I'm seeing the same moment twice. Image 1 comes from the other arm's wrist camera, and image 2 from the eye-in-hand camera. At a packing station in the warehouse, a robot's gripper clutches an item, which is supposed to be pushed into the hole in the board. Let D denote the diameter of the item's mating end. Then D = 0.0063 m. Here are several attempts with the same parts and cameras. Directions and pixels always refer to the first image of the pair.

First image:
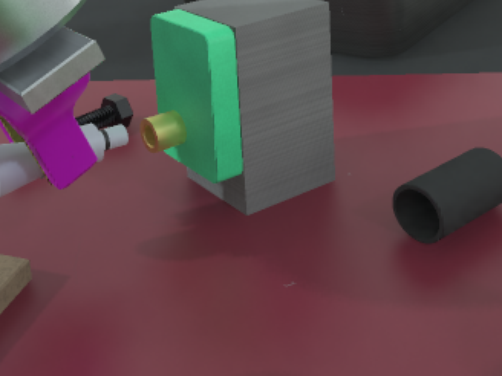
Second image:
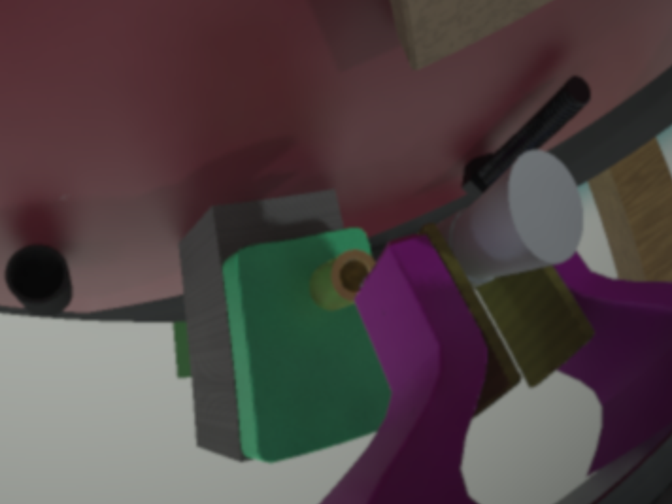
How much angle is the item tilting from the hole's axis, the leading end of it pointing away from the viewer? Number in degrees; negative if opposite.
-2.2
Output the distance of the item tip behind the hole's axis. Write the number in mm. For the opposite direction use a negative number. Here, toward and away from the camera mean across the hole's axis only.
-5
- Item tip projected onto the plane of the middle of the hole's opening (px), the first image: (153, 124)

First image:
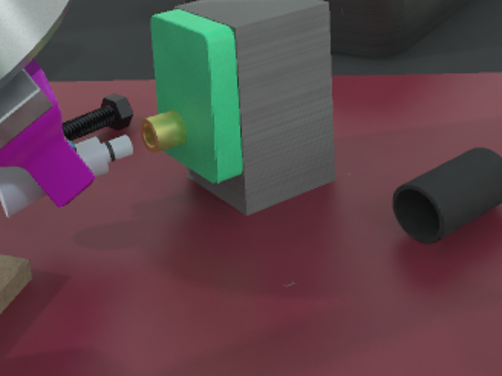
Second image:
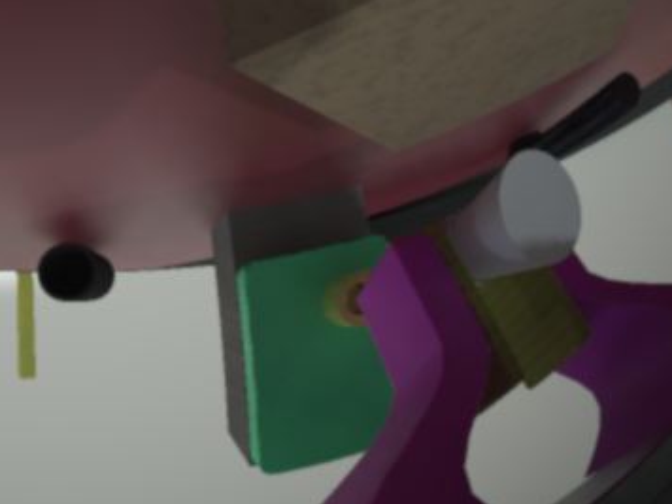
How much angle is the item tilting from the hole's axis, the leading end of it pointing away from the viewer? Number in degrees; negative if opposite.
-11.6
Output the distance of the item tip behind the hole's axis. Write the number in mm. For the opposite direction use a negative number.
1
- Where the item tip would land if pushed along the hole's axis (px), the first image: (147, 138)
